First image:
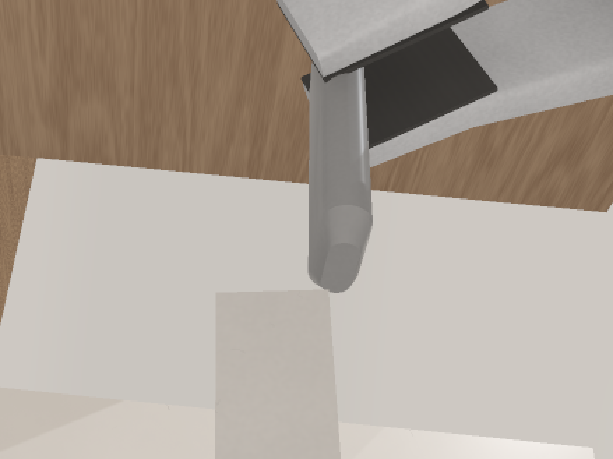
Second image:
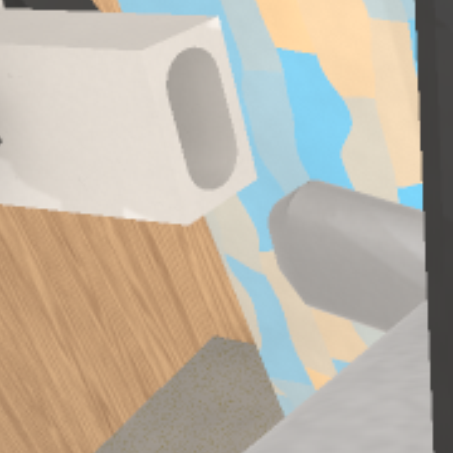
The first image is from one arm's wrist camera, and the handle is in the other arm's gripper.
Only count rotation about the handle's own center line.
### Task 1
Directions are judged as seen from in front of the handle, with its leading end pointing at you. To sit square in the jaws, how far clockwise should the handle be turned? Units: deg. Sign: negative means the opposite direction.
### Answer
-22

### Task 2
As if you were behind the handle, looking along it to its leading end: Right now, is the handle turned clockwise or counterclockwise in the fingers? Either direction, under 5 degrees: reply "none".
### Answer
Counterclockwise

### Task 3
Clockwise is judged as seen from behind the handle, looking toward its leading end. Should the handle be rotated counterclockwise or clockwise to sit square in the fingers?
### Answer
Clockwise
